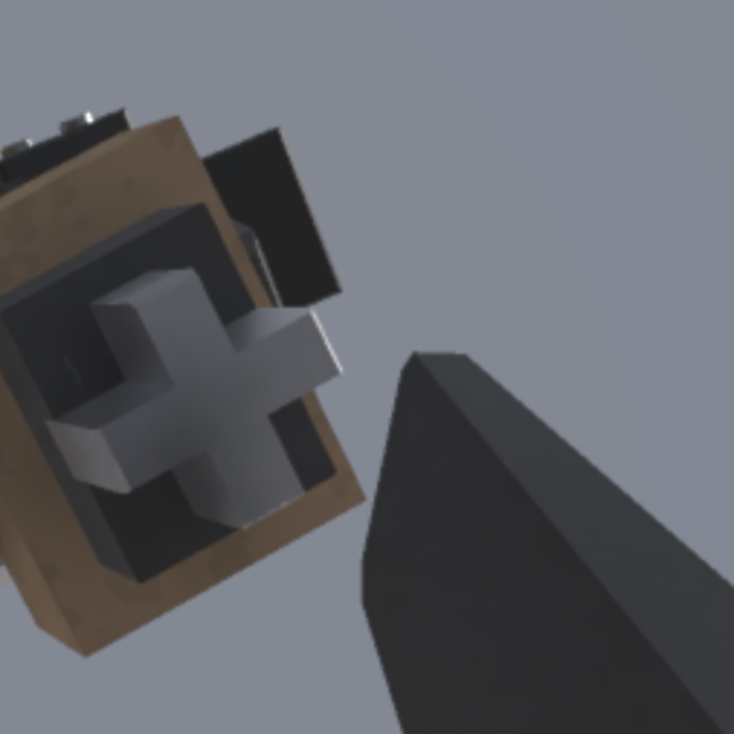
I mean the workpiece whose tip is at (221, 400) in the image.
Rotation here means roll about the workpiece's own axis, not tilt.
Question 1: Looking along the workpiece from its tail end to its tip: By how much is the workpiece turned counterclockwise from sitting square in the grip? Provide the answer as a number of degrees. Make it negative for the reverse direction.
-5
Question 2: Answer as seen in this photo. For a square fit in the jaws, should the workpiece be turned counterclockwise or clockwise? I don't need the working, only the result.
clockwise
